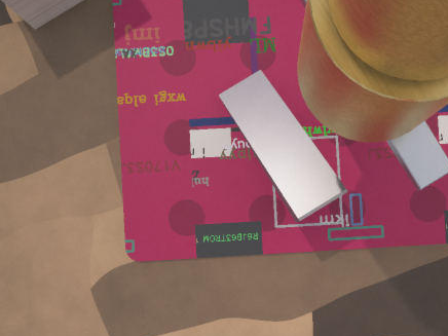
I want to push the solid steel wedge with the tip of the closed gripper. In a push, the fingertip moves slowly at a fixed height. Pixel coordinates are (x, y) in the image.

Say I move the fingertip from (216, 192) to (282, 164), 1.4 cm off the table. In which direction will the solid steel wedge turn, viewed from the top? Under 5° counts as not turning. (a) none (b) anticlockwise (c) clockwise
a
